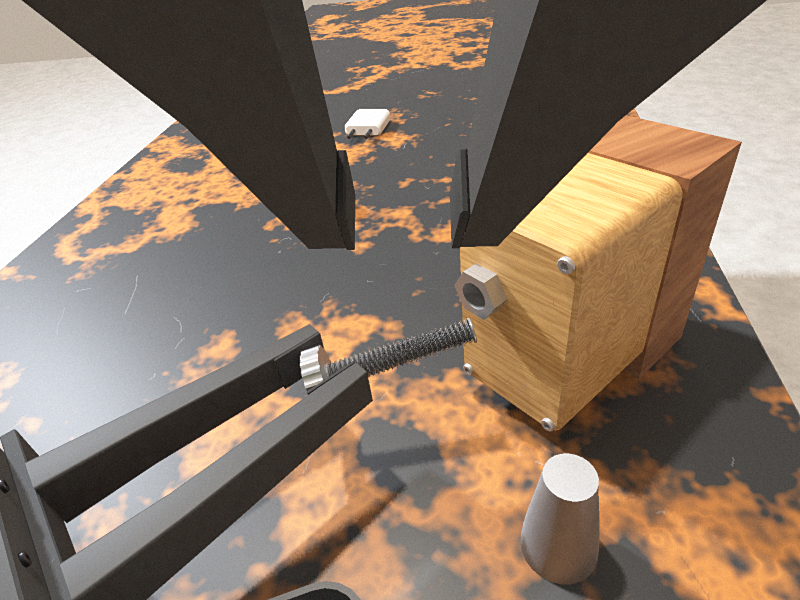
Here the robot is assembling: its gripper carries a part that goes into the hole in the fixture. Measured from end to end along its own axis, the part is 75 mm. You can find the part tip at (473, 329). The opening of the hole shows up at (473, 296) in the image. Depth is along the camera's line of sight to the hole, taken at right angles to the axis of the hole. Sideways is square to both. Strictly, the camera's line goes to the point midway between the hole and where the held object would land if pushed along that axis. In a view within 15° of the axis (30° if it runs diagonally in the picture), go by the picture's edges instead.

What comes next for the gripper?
Tilt the part's tail end 17 degrees toward the bottom of the picture and 29 degrees nearer to the camera, pivoting on its tip. Move the part 11.7 mm toward the top of the picture and 9.6 mm nearer to the camera. Then slide it straight in.
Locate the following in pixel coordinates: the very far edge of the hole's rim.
(467, 301)
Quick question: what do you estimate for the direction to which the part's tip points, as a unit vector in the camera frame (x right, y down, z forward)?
[0.95, -0.31, -0.05]
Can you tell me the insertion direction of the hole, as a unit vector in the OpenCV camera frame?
[0.75, -0.47, 0.46]
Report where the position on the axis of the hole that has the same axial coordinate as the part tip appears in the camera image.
(467, 300)
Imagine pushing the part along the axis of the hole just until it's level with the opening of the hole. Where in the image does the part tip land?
(479, 325)
